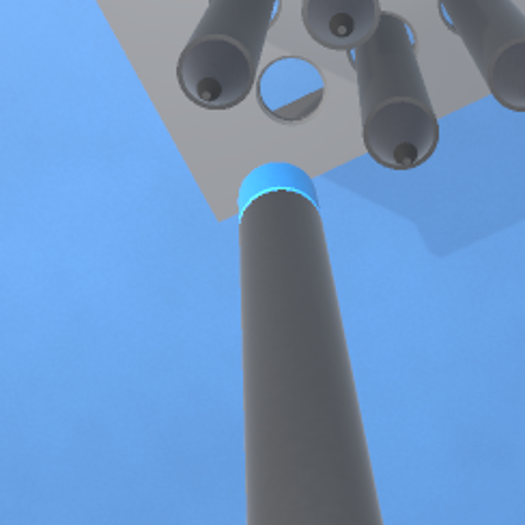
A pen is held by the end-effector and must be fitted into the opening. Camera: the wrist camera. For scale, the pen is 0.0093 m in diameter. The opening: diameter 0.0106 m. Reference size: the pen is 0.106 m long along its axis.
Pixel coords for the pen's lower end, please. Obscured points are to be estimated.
(277, 196)

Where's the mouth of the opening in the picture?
(291, 90)

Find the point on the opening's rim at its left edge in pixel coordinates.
(259, 91)

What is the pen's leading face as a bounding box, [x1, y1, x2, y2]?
[246, 167, 307, 224]

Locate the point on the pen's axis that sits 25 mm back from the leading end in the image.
(287, 282)

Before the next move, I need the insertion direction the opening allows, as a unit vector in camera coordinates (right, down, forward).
[-0.04, -0.28, 0.96]

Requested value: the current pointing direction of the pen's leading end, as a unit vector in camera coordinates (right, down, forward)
[-0.12, -0.32, 0.94]

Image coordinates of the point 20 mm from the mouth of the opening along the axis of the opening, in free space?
(287, 121)

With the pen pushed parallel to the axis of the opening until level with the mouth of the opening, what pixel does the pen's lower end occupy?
(291, 87)

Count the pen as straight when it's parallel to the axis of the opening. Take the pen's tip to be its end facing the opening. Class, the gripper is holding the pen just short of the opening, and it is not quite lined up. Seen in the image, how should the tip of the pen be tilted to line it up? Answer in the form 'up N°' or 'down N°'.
down 2°

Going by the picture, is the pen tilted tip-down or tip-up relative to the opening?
tip-up

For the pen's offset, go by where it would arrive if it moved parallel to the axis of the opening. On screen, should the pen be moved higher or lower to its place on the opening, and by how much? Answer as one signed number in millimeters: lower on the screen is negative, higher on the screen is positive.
-0.6 mm
